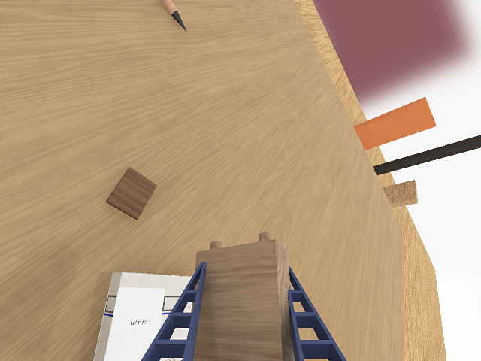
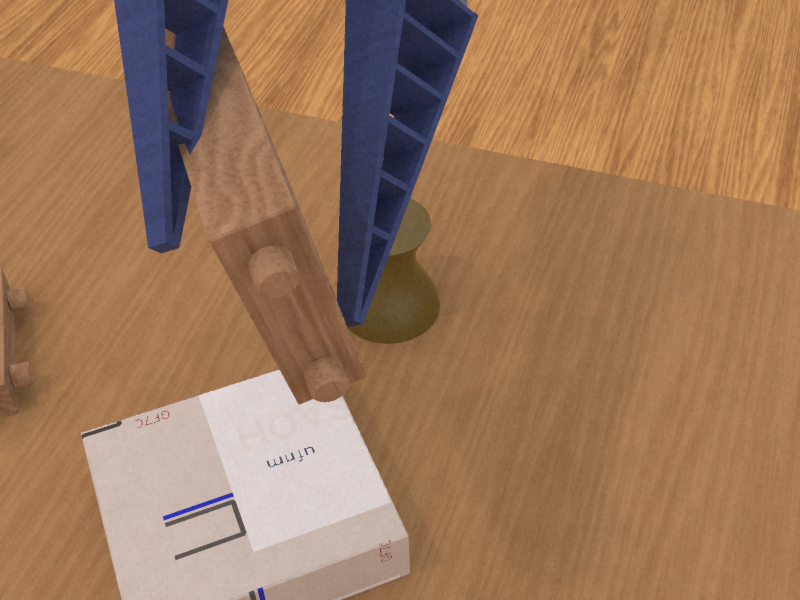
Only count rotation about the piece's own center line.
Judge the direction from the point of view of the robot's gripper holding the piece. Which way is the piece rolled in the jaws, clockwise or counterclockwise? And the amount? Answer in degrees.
31.0° counterclockwise

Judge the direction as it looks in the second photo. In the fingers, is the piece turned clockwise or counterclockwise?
clockwise
